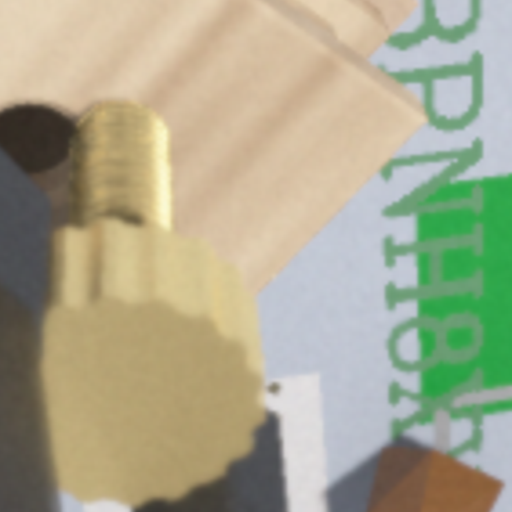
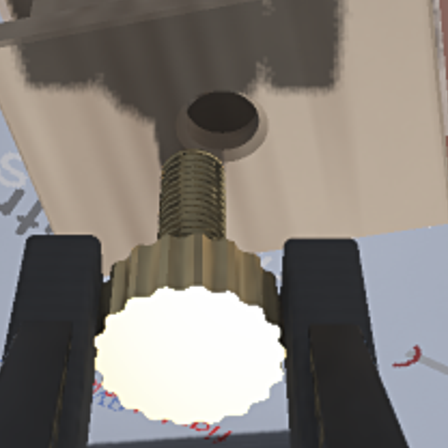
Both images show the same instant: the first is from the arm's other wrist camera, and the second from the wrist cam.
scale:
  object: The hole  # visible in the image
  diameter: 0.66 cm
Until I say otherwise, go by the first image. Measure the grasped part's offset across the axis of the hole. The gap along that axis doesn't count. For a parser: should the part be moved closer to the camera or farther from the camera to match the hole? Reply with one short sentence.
It should be moved farther from the camera.
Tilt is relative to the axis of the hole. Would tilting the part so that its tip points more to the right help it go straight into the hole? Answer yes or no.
no
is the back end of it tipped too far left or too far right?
left
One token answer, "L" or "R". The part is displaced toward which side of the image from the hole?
R
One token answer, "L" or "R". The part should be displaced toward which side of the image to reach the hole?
L
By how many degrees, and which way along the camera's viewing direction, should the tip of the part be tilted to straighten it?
3° away from the camera
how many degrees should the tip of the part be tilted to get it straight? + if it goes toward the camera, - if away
-3°
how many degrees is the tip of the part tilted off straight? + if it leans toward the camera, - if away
+3°
